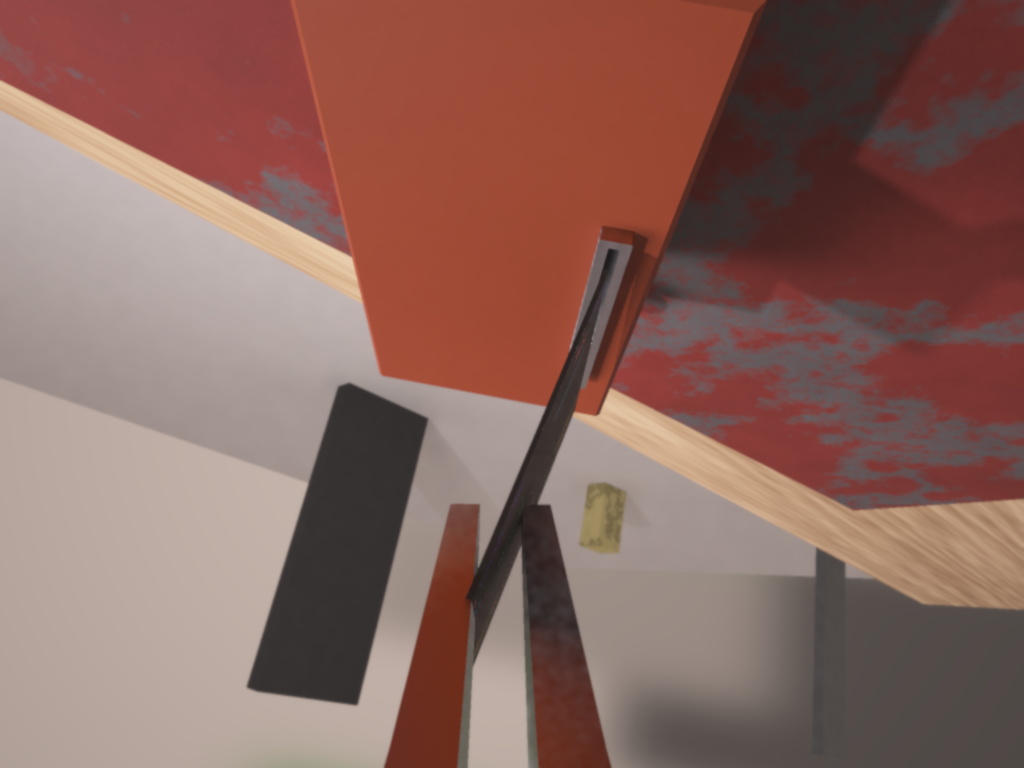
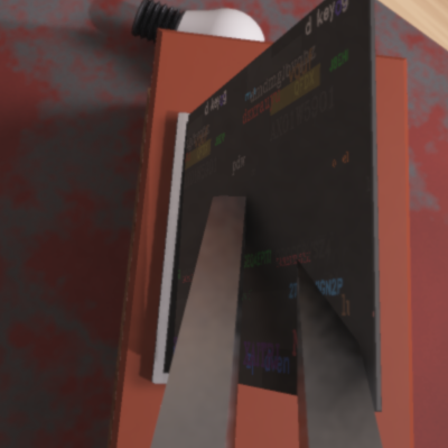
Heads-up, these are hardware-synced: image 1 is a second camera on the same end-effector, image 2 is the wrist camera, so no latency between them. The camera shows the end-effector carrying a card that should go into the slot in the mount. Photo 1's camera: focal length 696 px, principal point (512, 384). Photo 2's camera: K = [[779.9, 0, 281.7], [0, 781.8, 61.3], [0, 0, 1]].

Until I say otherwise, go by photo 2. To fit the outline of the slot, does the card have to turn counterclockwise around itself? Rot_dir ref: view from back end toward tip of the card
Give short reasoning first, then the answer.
Across its tip, its midline runs from (174, 362) to (189, 121)
Matched to the slot, that would run from (170, 362) to (193, 121)
So it's rolled about 2° counterclockwise
So: No
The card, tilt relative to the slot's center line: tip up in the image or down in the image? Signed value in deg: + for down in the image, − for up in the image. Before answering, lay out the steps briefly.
Tip at (182, 236)
50 mm back along its center line: (266, 205)
If it were straight, that would be at (206, 186)
The difference has a component of 15.9 px down in the image
At about 6.24 px/mm, that's 15.9 / 6.24 = 2.5 mm
Its back end leans asin(2.5 / 50) = 3° that way, so its tip points up in the image
So: -3
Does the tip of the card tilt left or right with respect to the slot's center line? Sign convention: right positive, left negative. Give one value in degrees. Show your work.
Tip at (182, 236)
50 mm back along its center line: (266, 205)
If it were straight, that would be at (206, 186)
The difference has a component of 60.8 px right
At about 6.22 px/mm, that's 60.8 / 6.22 = 9.8 mm
Its back end leans asin(9.8 / 50) = 11° that way, so its tip points left
So: -11
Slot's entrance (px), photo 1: (591, 327)
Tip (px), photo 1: (587, 349)
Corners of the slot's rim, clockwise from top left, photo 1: (608, 248), (620, 250), (578, 384), (569, 382)
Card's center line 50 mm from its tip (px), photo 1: (502, 558)
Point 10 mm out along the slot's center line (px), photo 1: (585, 365)
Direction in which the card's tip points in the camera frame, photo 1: [0.37, -0.80, 0.48]
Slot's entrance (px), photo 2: (180, 240)
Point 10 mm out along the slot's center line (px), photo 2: (184, 232)
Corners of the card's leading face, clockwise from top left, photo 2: (187, 121), (191, 121), (176, 362), (172, 362)
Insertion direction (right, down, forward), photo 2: [-0.19, 0.36, 0.91]
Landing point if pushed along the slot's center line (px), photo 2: (180, 240)
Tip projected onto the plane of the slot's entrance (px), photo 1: (591, 327)
